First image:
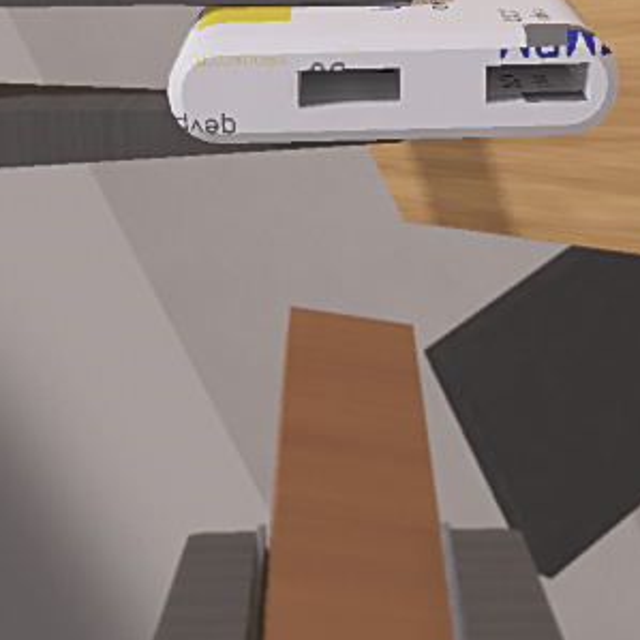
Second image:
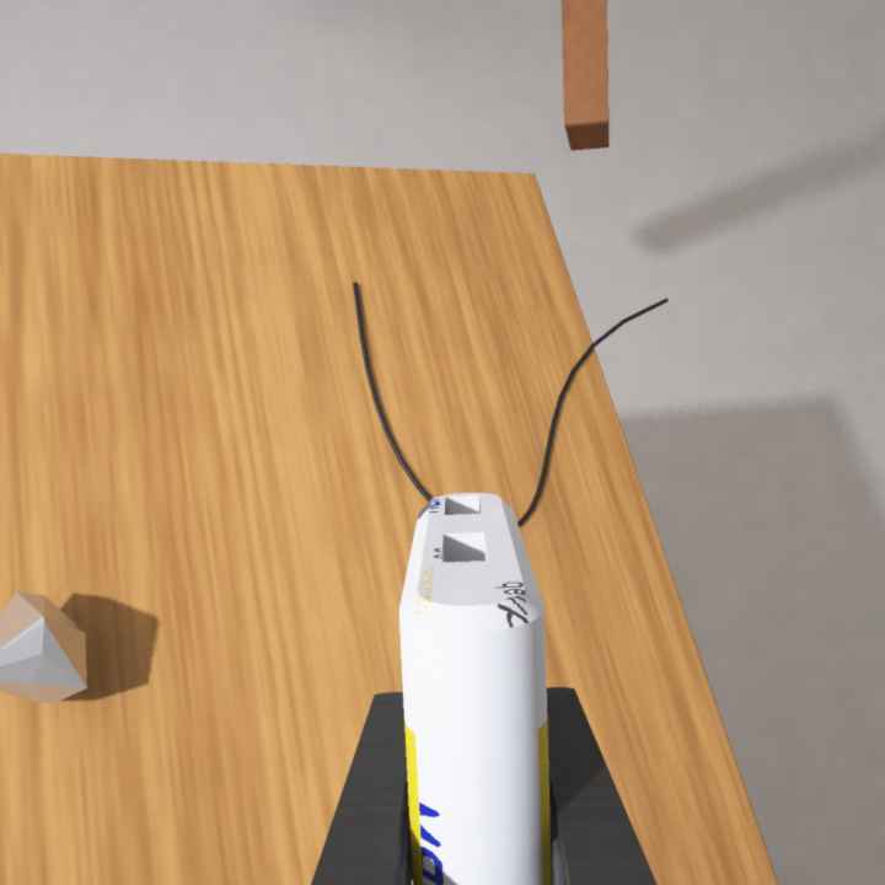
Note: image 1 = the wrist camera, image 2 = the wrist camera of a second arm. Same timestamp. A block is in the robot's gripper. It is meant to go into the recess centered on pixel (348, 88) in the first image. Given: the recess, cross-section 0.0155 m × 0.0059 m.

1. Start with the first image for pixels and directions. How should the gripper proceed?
Roll the block 10.4° counterclockwise, as seen from its back end. Move the block 1.2 mm right and 17.7 mm closer to the camera. Then slide it straight in.
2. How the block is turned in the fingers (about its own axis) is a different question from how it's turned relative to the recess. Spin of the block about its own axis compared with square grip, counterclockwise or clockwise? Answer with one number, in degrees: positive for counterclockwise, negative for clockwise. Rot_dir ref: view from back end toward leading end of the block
-10.4
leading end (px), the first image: [348, 334]
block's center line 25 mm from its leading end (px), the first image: [350, 430]
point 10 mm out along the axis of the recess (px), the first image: [349, 104]
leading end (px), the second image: [588, 137]
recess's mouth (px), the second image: [464, 546]
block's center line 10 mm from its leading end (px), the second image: [586, 54]
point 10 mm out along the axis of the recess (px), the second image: [461, 473]
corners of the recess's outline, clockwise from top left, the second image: [443, 533], [484, 532], [488, 560], [441, 562]
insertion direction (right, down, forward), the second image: [0.04, 0.99, 0.13]
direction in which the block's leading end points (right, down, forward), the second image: [0.04, 0.99, 0.13]
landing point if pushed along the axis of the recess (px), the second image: [596, 543]
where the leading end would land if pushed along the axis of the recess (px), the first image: [344, 200]
